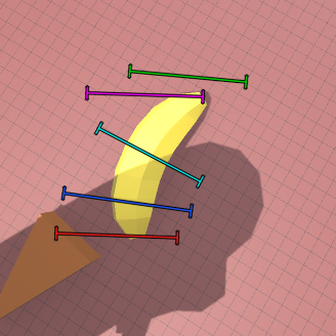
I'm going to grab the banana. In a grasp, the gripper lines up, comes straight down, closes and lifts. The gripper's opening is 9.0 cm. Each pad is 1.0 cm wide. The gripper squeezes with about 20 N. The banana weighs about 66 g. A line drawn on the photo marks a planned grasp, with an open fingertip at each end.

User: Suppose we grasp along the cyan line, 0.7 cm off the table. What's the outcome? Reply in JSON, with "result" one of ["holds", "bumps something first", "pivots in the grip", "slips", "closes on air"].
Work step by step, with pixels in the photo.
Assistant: Open fingertips: (98, 128) and (200, 181)
Way in: clear.
The fingers overlap it by 2.3 cm from their tips.
Width at the pads: 3.4 cm
Once gripped, the pads press on it head-on.
Weight: about 66 g
Center of mass: (150, 158), 0.4 cm horizontally from the middle of where it's gripped
The pads can hold that.
Answer: {"result": "holds"}
